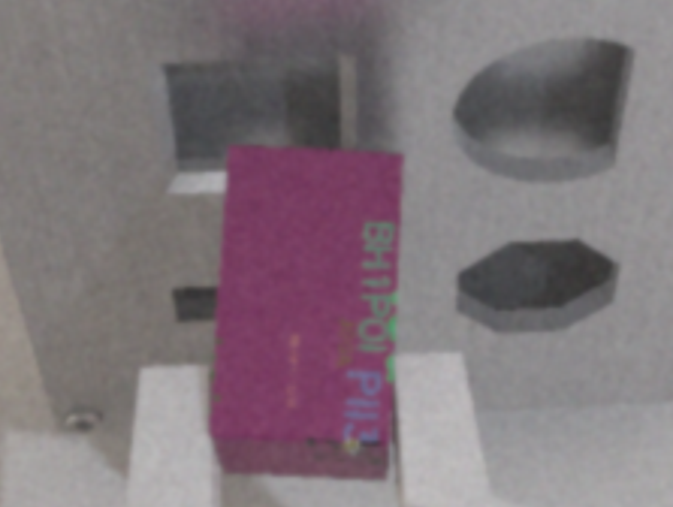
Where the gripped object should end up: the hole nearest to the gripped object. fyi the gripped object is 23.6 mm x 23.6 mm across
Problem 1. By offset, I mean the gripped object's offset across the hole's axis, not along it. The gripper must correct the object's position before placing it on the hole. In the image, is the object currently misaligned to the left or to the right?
To the right
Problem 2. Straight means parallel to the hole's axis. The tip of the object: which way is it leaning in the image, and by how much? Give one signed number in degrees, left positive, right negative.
-6°
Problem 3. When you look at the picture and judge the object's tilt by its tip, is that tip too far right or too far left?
The tip is too far right.
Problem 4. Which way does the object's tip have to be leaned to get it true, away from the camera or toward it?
Away
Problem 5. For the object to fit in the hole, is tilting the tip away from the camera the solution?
Yes
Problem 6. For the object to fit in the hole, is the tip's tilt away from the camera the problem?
No
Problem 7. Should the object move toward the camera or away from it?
toward
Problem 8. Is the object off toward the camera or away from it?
away
